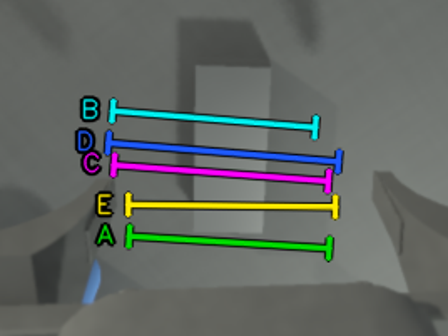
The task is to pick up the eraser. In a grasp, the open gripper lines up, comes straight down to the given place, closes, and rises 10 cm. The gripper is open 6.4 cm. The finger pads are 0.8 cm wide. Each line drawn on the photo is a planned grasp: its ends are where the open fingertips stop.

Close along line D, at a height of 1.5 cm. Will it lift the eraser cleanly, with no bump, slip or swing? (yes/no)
no
